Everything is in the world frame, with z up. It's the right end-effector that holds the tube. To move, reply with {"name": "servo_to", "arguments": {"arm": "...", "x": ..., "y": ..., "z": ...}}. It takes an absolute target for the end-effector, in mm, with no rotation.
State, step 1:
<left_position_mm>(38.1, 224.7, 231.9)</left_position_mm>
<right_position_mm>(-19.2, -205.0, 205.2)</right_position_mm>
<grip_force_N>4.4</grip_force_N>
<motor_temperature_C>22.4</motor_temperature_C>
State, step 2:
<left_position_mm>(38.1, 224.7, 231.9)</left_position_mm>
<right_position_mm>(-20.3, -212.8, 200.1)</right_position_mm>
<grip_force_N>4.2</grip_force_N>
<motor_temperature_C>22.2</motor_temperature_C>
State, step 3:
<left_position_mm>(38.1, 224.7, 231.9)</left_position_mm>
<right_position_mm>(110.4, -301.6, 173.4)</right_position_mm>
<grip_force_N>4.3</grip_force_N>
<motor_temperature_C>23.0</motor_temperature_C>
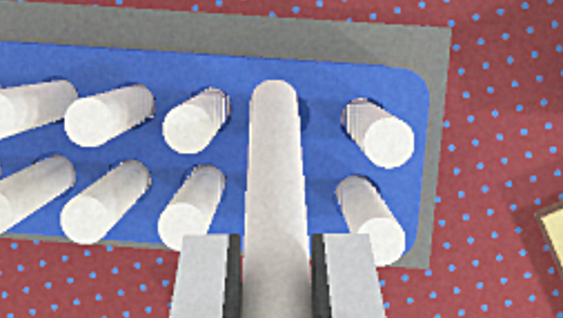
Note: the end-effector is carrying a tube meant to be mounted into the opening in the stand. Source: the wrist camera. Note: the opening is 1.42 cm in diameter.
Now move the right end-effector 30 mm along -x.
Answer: {"name": "servo_to", "arguments": {"arm": "right", "x": 80.4, "y": -301.6, "z": 173.4}}

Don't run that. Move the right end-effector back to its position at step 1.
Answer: {"name": "servo_to", "arguments": {"arm": "right", "x": -19.2, "y": -205.0, "z": 205.2}}
